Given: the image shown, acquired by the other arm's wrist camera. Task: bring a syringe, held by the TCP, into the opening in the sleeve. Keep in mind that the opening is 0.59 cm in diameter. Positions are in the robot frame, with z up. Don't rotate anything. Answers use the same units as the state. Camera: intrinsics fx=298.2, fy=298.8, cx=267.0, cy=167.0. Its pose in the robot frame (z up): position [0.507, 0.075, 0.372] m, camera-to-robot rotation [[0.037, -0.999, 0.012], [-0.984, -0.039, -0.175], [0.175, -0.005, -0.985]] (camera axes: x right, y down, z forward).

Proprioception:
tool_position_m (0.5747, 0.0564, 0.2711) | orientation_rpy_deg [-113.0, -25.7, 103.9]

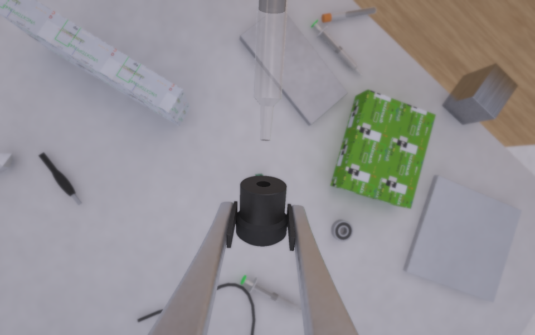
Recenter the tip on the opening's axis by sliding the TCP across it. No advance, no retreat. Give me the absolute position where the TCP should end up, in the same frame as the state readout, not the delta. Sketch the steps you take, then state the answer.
Now at (0.5747, 0.0564, 0.2711)
Move by (0.0005, -0.0003, -0.0011)
x: 0.5747 + 0.0005 = 0.5752
y: 0.0564 - 0.0003 = 0.0561
z: 0.2711 - 0.0011 = 0.2700
Answer: (0.5752, 0.0561, 0.2700)
